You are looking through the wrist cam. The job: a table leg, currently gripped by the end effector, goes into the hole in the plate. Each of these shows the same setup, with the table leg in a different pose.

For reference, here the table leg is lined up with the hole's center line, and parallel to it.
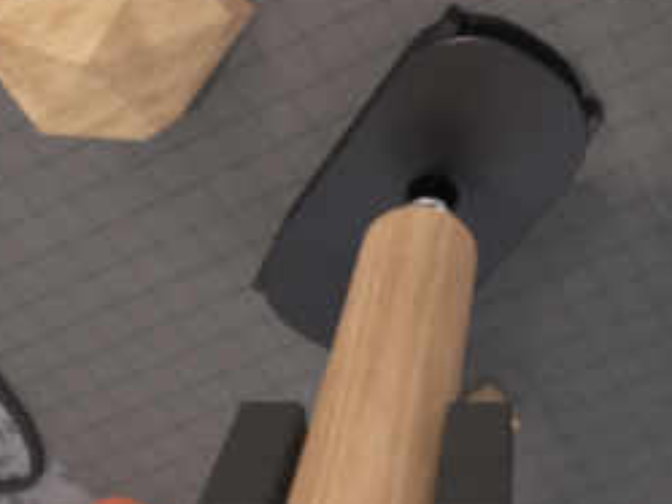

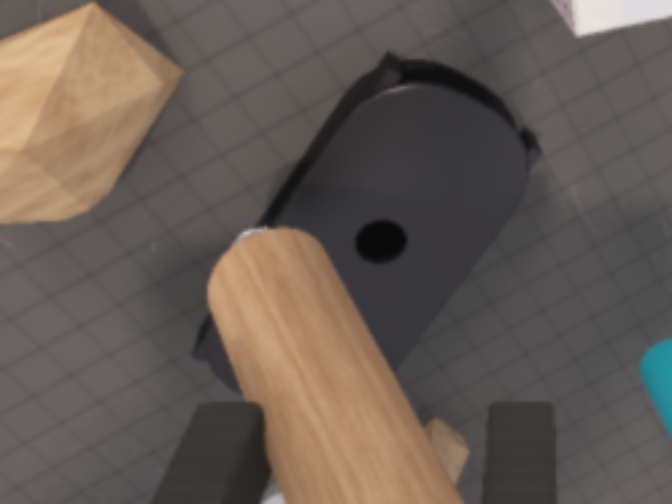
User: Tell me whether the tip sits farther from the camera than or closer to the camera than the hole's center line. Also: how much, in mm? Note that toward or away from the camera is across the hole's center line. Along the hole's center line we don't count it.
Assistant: Closer, 5 mm
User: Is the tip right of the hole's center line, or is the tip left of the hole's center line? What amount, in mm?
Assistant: Left, 25 mm
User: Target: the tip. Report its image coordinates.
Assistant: (255, 249)

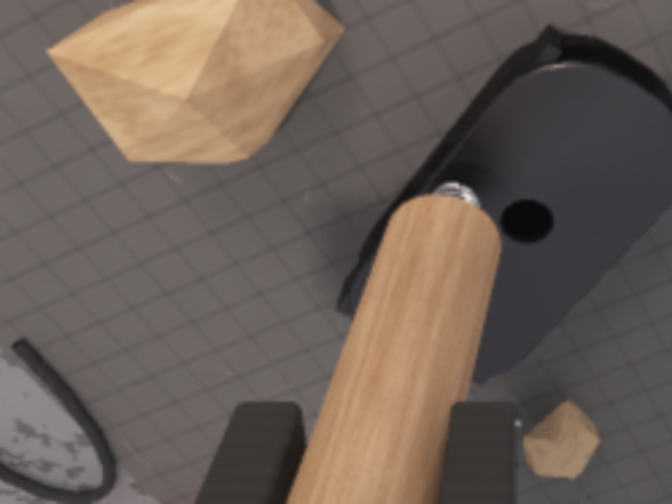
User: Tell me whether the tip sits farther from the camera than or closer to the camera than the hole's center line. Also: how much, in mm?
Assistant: Closer, 5 mm
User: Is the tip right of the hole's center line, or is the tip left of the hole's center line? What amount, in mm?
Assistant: Left, 15 mm
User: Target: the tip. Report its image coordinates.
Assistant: (455, 202)

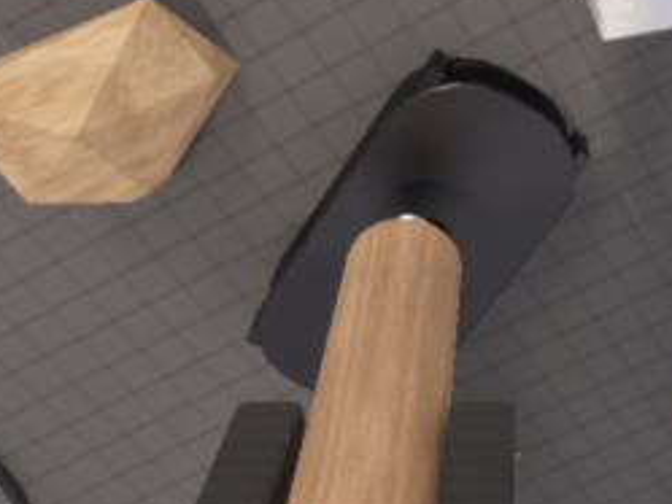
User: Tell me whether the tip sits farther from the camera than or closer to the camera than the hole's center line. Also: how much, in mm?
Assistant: Closer, 6 mm
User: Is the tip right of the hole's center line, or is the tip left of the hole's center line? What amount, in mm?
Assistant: Left, 4 mm
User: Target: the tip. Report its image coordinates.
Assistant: (409, 235)

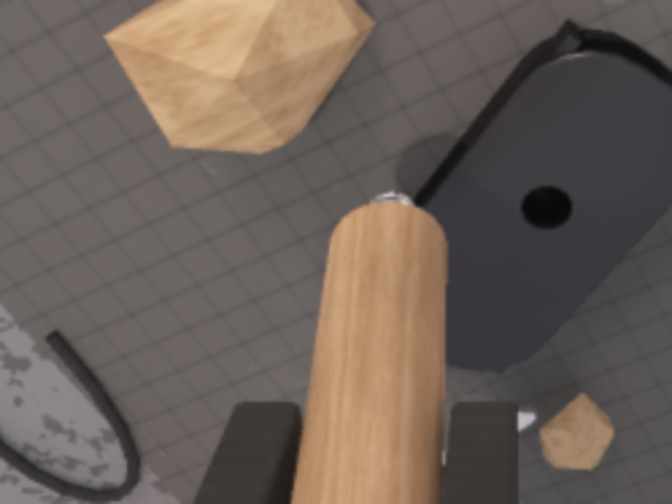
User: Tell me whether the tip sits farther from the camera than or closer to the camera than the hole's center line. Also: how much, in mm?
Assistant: Closer, 2 mm
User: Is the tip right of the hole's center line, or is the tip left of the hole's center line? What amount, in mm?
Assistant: Left, 32 mm
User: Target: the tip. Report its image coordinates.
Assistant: (391, 211)

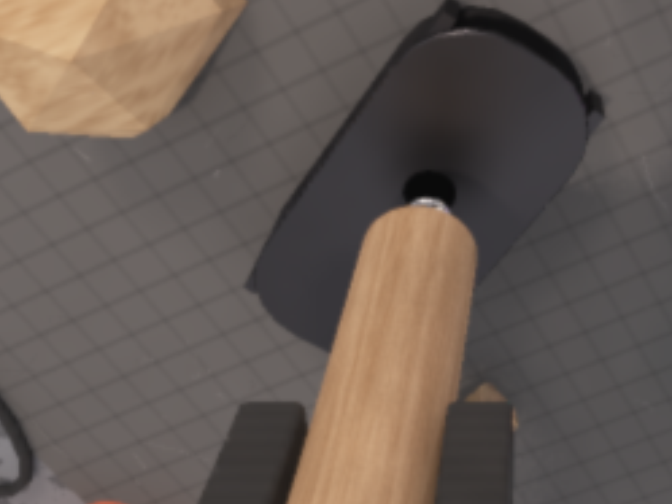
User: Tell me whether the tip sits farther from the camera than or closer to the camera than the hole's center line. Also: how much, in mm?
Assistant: Farther, 3 mm
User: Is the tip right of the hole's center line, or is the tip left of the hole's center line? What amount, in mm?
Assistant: Right, 1 mm
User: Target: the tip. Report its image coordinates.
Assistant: (427, 218)

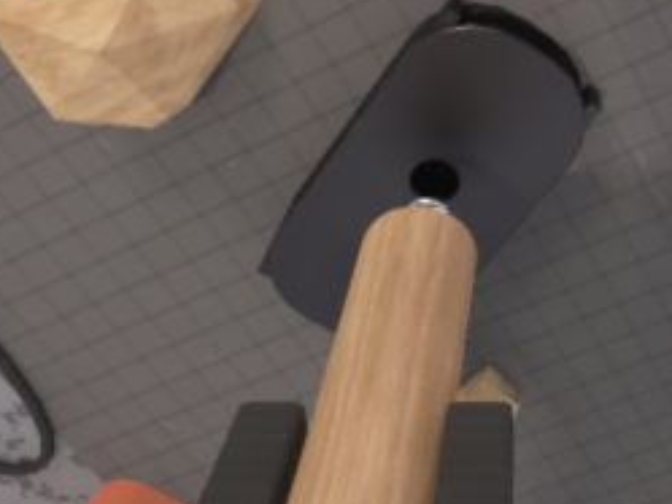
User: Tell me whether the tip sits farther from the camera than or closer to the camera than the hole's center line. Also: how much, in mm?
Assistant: 0 mm
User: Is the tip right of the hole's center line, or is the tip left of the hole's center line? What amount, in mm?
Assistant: 0 mm
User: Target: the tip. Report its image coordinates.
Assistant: (427, 218)

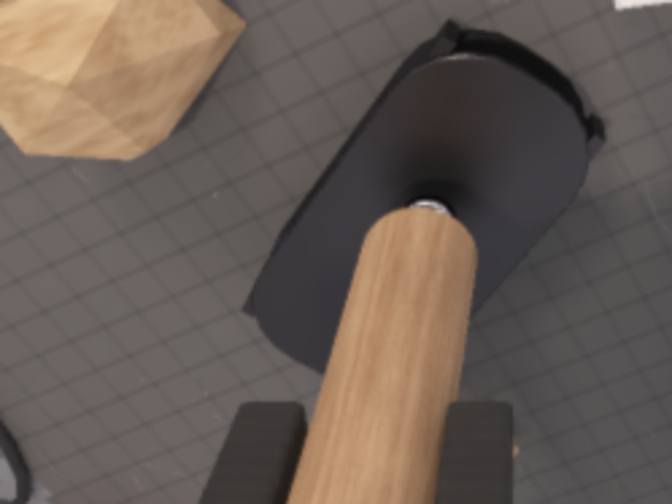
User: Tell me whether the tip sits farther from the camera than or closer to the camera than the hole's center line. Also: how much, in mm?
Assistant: Closer, 1 mm
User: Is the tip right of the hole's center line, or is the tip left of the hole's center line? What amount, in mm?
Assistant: 0 mm
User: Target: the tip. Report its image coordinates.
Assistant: (427, 220)
